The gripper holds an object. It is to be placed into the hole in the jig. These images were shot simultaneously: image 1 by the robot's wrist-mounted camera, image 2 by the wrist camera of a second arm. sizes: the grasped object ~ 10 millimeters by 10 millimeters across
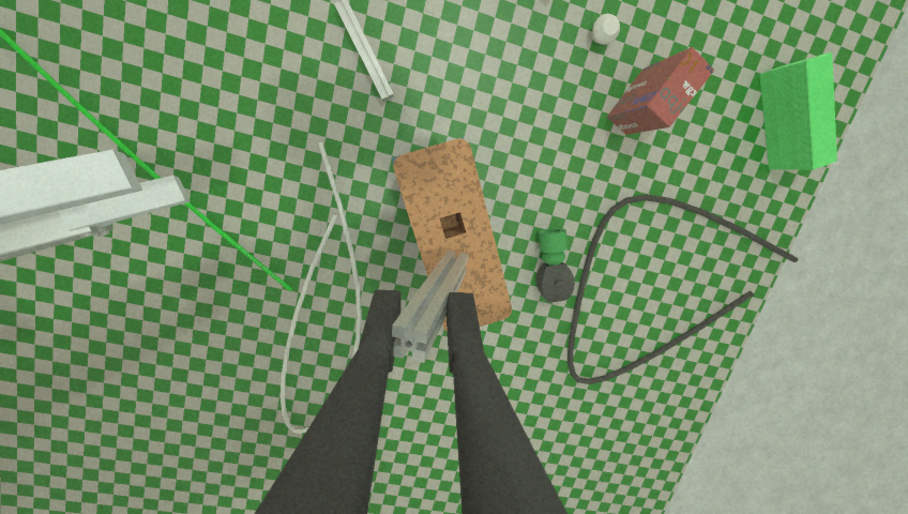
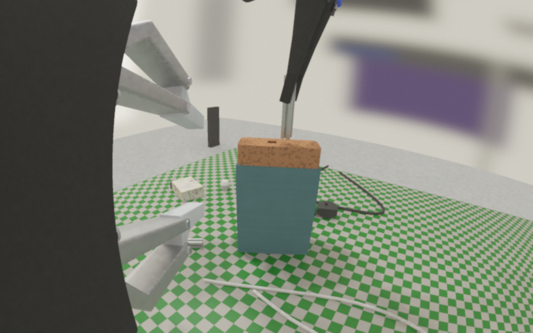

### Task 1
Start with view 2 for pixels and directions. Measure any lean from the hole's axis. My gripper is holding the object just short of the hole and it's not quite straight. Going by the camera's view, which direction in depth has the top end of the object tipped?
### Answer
Toward the camera
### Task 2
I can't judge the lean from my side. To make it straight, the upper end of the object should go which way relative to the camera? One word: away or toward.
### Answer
away
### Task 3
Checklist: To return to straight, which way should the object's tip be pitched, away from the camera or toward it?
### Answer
The tip should be pitched 17° toward the camera.
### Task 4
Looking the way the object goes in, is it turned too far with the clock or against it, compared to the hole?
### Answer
With it
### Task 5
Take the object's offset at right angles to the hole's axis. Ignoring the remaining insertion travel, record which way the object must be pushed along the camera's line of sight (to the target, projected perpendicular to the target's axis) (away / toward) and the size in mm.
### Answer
Away, 2.8 mm
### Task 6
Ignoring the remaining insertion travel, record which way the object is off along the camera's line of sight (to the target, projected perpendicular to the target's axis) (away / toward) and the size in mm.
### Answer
Toward, 2.8 mm
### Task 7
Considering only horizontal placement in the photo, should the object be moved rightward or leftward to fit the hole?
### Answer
It should be moved leftward.
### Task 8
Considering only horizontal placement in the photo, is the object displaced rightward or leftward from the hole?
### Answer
It's displaced rightward.
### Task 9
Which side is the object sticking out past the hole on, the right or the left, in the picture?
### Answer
right
